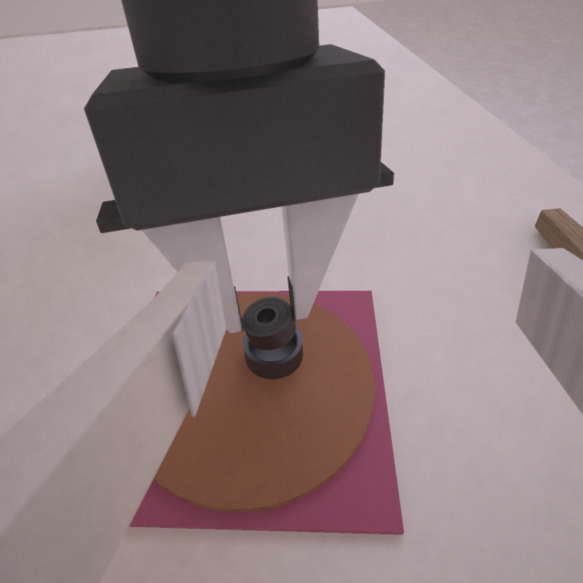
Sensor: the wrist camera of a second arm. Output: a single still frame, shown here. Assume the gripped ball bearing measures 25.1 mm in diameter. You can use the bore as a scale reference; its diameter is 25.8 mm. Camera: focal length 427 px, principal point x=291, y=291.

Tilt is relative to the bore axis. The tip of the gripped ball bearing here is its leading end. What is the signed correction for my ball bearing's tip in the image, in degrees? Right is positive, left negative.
-9°

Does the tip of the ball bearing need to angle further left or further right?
Further left

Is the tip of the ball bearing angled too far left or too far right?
Too far right

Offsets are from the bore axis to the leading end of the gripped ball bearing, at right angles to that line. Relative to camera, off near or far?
Near

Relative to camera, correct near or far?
Far

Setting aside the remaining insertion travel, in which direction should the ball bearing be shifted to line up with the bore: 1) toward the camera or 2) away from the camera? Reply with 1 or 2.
2
